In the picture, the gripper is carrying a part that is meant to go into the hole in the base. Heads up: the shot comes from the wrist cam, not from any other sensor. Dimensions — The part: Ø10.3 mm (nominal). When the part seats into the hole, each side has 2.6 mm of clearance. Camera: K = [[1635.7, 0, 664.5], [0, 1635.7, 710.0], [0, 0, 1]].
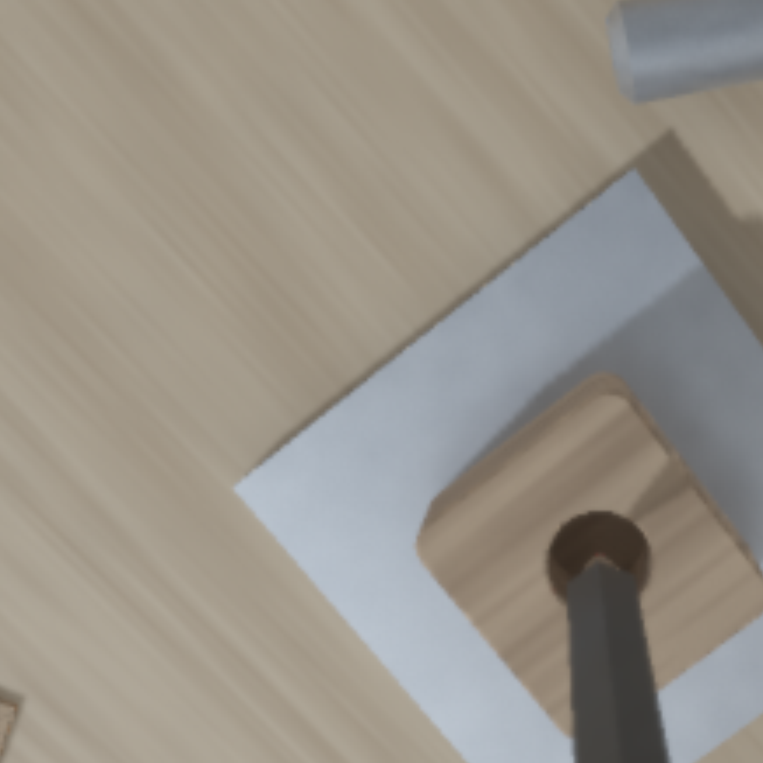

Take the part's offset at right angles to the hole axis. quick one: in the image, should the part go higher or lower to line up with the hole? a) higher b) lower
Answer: b
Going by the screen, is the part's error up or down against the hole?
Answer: The error is up on the screen.
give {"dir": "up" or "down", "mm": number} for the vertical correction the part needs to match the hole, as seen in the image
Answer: {"dir": "down", "mm": 2.0}
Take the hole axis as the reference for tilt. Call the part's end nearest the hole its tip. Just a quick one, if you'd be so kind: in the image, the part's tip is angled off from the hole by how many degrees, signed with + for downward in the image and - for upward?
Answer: -2°
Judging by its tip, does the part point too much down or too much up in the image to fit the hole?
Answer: up
